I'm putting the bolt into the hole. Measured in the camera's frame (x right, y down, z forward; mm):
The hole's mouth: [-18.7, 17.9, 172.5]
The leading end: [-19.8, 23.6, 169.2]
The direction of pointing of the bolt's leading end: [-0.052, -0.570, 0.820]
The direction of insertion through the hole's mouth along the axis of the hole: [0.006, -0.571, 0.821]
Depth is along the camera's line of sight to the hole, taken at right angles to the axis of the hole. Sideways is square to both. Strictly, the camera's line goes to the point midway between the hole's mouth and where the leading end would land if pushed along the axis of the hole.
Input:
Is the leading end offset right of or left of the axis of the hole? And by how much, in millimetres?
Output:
1 mm left
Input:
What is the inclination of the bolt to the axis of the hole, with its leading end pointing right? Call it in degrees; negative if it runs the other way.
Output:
-3
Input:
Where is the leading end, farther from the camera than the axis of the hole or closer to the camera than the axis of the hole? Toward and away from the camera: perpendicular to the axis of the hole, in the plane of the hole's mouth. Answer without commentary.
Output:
farther
